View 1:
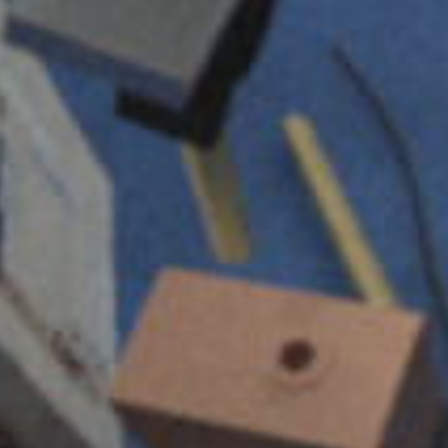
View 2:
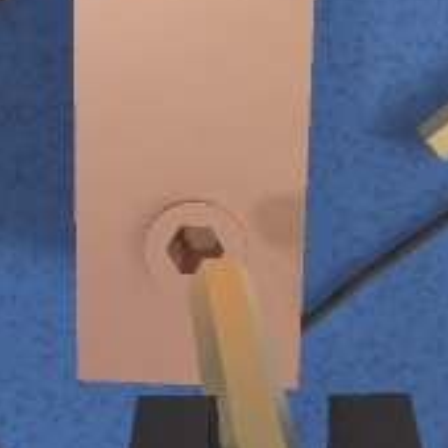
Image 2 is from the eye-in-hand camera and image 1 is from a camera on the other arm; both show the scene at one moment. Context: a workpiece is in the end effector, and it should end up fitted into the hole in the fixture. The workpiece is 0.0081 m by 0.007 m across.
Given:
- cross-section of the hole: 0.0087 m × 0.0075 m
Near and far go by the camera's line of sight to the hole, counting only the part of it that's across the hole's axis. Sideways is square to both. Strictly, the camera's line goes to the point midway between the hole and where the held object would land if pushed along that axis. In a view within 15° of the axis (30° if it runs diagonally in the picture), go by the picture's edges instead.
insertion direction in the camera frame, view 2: [0.07, -0.26, 0.96]

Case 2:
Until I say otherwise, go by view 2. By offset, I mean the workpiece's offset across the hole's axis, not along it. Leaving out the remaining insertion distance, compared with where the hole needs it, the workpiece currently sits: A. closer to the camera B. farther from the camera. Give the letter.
A

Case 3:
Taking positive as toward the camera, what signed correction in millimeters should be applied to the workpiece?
-7.8 mm
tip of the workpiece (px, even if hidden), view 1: (237, 251)
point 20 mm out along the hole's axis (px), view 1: (274, 301)
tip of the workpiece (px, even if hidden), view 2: (220, 283)
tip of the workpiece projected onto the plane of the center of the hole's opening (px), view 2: (225, 202)
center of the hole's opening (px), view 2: (195, 250)
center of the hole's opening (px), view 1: (297, 355)
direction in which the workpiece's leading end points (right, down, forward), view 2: [-0.05, -0.25, 0.97]
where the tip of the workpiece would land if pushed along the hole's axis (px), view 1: (271, 331)
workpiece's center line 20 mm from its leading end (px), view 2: (236, 360)

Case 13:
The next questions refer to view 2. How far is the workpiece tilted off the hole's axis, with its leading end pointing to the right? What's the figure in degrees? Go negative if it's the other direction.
-6.5

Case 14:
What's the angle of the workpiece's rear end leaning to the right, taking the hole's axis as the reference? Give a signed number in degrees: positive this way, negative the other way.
6.5

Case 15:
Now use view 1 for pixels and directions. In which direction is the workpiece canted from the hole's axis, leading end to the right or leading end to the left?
left

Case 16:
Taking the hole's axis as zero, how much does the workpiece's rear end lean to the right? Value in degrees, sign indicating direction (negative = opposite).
3.9
